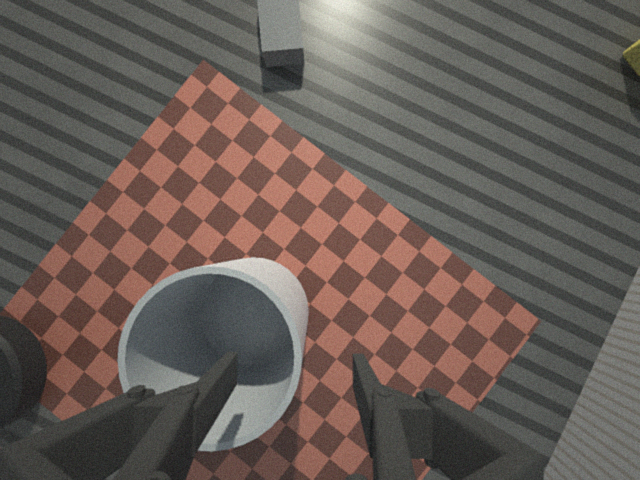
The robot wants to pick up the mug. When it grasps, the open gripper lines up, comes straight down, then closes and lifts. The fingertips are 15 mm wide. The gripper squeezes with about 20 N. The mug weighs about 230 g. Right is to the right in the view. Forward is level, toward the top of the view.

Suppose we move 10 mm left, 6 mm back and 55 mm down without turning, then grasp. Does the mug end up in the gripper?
Yes

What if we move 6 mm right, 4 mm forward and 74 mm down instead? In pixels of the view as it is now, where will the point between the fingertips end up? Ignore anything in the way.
(312, 314)

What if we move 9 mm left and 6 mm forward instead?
(275, 356)
